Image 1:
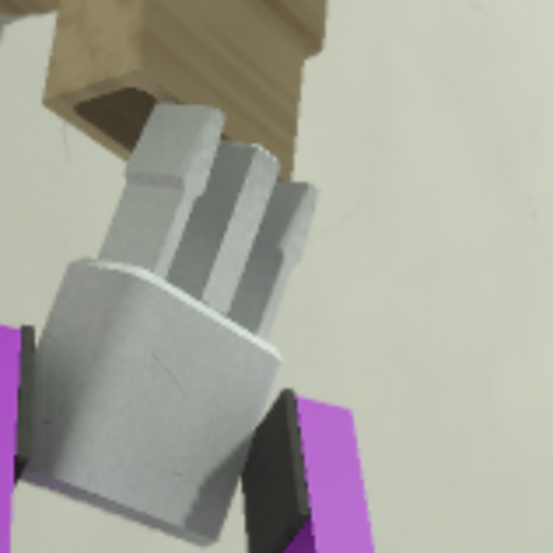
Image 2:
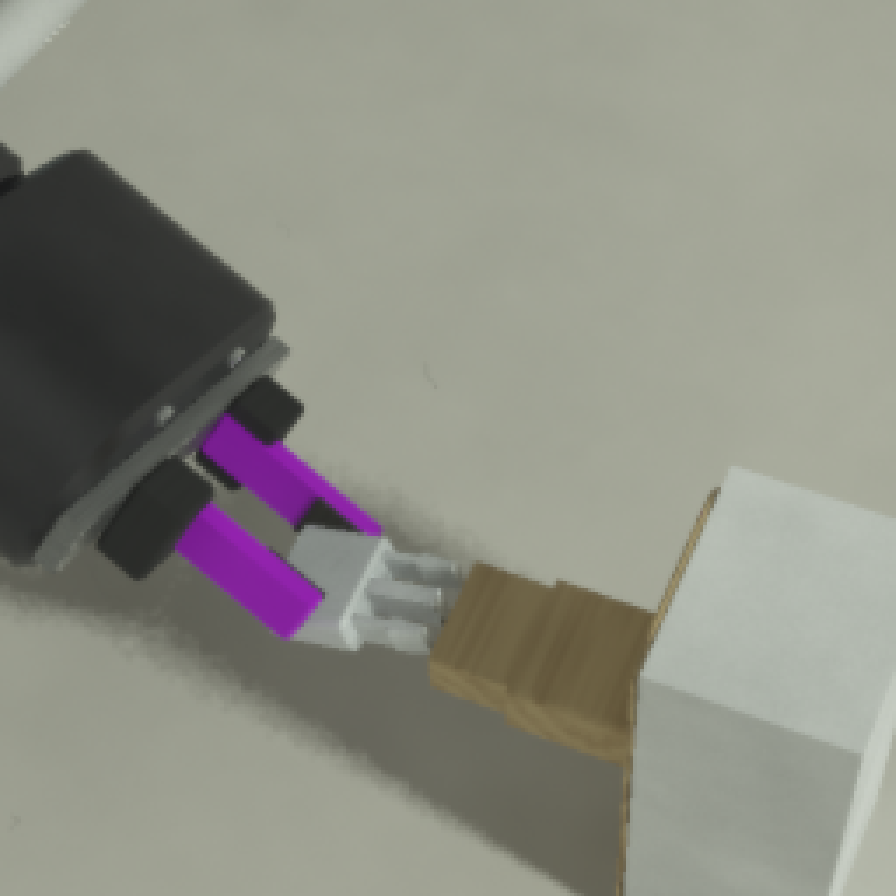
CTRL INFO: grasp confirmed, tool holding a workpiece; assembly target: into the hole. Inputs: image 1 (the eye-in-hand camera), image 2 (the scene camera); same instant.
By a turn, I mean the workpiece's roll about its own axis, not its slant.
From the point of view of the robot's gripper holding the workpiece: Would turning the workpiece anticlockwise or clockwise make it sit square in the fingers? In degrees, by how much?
30 degrees anticlockwise
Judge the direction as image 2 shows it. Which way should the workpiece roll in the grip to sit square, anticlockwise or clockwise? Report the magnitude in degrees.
30 degrees clockwise
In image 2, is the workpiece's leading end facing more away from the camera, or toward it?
toward
